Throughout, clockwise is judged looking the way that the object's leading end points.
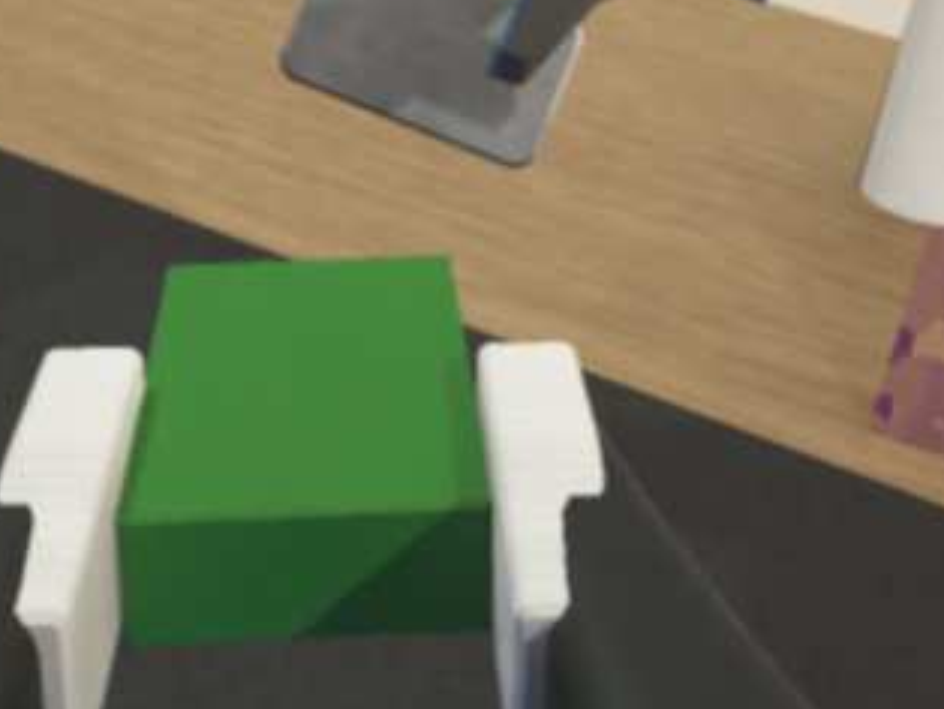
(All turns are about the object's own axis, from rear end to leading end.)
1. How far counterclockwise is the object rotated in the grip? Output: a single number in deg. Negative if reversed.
+1.2
